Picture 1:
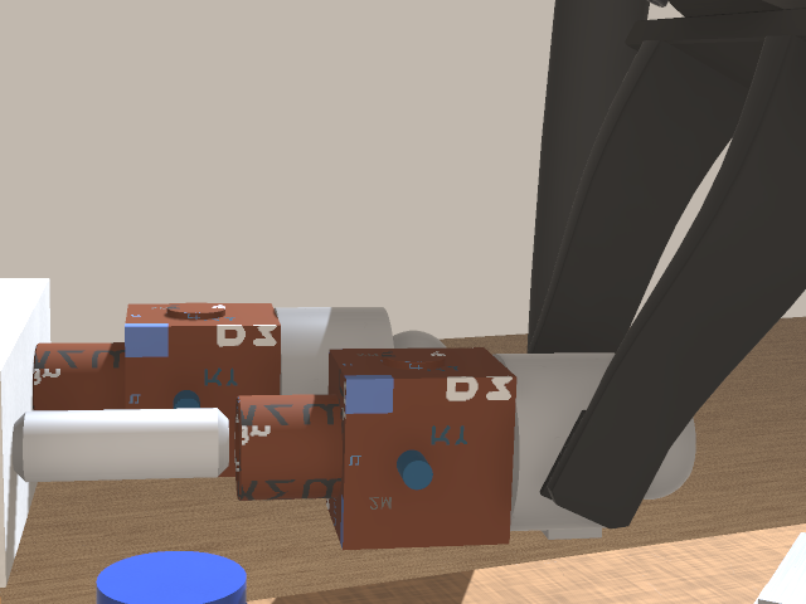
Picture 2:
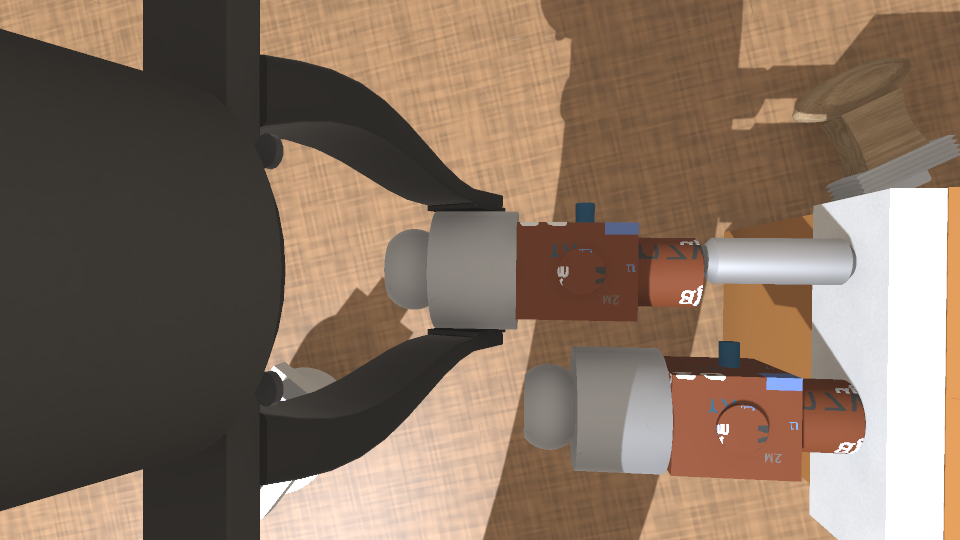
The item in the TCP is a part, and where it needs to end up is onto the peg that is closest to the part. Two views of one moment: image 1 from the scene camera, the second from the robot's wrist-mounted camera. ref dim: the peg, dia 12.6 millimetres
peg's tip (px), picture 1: [228, 442]
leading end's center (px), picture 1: [237, 448]
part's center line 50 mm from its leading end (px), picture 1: [499, 442]
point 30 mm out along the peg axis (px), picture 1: [390, 438]
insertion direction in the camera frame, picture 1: [-0.98, 0.00, -0.18]
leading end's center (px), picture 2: [694, 272]
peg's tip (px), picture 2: [703, 260]
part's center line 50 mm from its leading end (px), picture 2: [515, 270]
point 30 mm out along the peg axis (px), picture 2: [593, 259]
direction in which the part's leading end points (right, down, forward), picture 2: [1.00, 0.01, -0.09]
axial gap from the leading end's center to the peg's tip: 1.9 mm
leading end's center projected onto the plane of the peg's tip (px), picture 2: [701, 272]
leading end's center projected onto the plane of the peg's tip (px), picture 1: [227, 448]
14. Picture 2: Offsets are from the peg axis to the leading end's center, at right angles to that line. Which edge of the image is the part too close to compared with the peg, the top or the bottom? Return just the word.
bottom
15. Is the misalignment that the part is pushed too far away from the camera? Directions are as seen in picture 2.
Yes
